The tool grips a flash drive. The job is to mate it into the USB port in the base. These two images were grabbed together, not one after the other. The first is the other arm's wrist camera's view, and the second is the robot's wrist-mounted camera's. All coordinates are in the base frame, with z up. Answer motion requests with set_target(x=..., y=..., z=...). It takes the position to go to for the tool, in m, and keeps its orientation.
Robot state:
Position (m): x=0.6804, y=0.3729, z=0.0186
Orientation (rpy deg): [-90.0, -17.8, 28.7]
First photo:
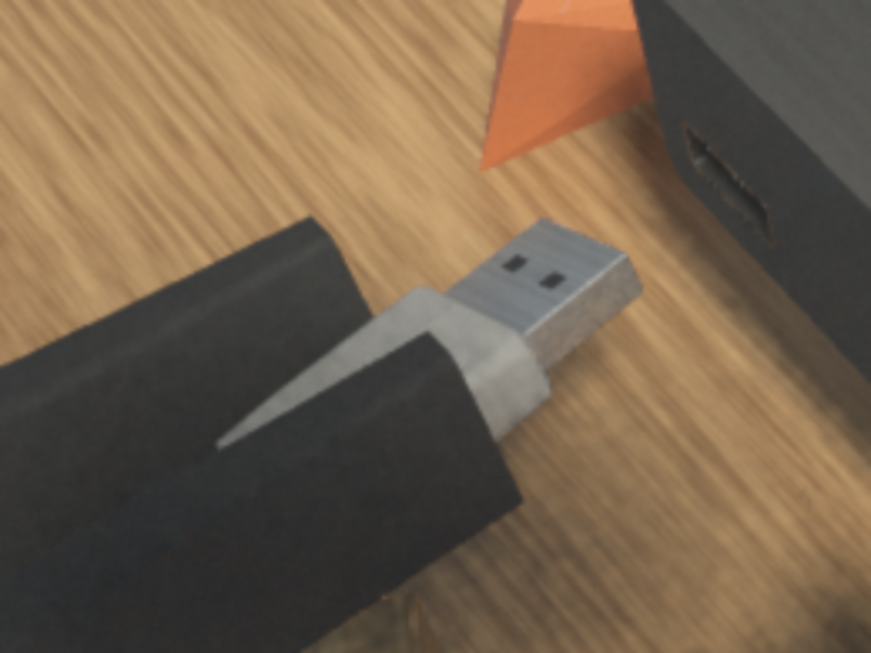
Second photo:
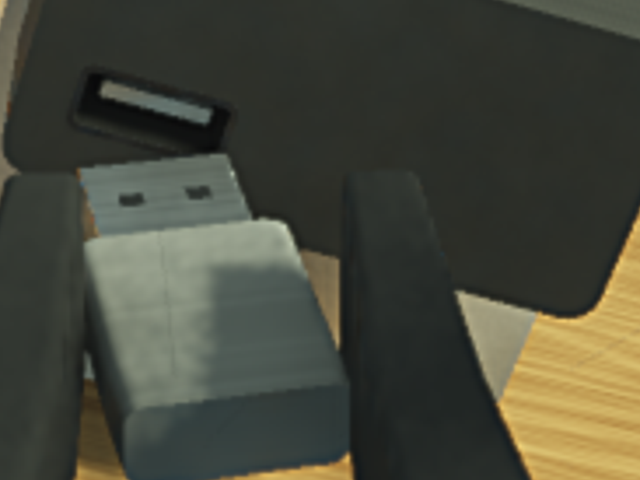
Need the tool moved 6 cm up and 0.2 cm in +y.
set_target(x=0.6804, y=0.3749, z=0.0786)
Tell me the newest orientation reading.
[-90.0, -17.8, 28.7]
